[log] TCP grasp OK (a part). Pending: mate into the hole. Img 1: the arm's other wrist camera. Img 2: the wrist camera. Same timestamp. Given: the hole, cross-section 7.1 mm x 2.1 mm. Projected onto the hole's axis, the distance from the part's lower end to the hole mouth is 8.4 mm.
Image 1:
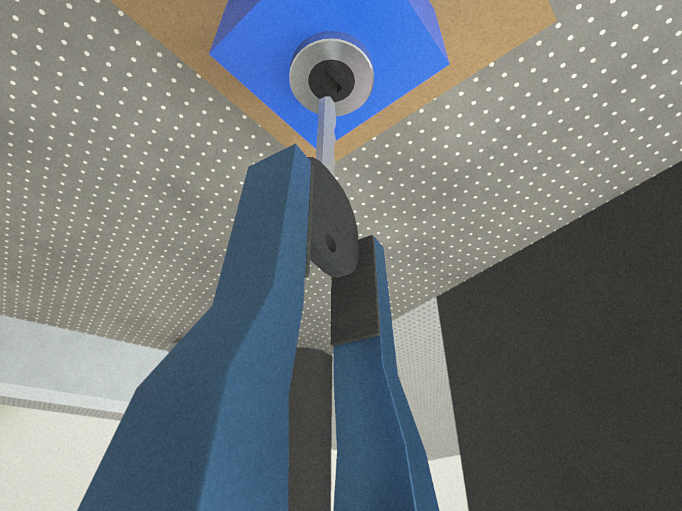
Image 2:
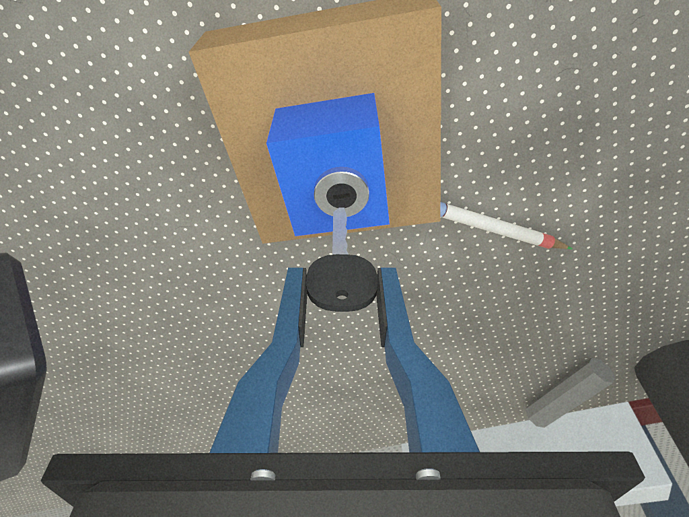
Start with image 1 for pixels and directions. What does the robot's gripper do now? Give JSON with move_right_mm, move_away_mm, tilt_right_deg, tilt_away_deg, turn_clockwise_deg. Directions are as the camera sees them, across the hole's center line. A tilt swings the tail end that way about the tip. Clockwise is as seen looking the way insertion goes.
{"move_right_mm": 0.4, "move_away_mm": -0.4, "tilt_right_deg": 0, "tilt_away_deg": 0, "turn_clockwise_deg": -10}
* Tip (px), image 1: [329, 101]
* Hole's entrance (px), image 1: [331, 81]
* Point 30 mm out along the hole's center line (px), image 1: [329, 155]
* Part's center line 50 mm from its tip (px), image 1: [324, 256]
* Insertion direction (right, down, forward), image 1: [0.01, -0.81, 0.58]
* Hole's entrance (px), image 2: [341, 196]
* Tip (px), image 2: [341, 209]
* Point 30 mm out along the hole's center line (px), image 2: [341, 243]
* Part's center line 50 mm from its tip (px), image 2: [342, 303]
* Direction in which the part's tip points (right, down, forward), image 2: [0.00, -0.68, 0.73]
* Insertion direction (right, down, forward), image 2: [0.00, -0.68, 0.73]
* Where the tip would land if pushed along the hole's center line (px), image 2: [341, 197]
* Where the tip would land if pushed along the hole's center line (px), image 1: [330, 82]
